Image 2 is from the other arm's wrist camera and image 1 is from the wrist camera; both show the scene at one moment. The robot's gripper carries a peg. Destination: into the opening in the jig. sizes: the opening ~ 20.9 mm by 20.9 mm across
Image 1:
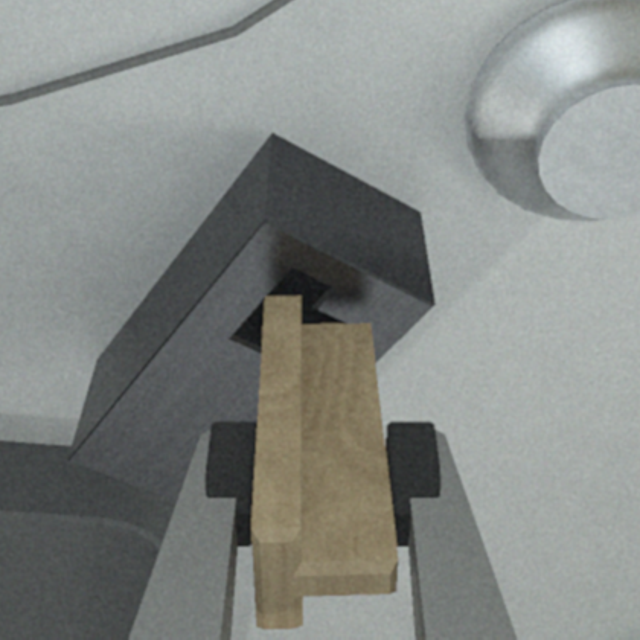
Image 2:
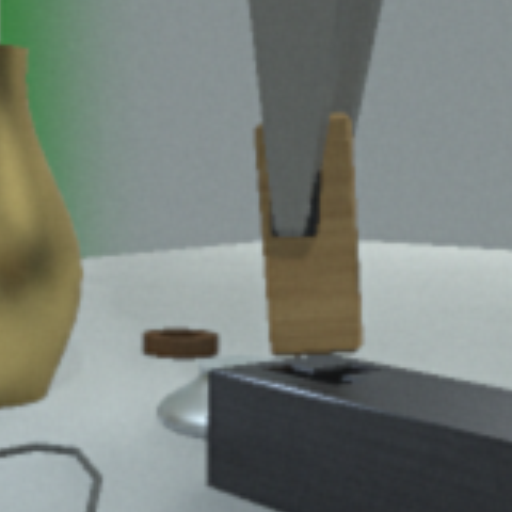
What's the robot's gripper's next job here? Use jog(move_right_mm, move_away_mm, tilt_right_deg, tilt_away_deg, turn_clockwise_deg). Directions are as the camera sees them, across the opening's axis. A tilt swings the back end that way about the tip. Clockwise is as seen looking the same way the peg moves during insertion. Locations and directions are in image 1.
jog(-1.7, 3.1, -1, 7, 34)
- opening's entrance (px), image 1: [309, 327]
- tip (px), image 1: [318, 333]
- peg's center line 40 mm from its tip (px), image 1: [324, 534]
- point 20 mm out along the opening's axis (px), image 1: [307, 420]
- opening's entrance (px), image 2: [333, 371]
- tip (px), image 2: [322, 350]
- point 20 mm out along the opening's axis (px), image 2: [339, 277]
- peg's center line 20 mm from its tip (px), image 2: [317, 256]
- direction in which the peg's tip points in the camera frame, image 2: [0.09, 0.96, 0.27]
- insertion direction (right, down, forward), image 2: [-0.02, 0.94, 0.33]
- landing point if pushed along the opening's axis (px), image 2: [321, 369]
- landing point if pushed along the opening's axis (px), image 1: [318, 316]
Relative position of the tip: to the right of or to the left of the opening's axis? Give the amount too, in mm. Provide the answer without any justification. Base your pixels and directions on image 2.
left, 2.7 mm
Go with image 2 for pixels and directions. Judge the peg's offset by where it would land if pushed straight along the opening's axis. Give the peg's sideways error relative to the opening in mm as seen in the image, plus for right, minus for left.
-2.7 mm
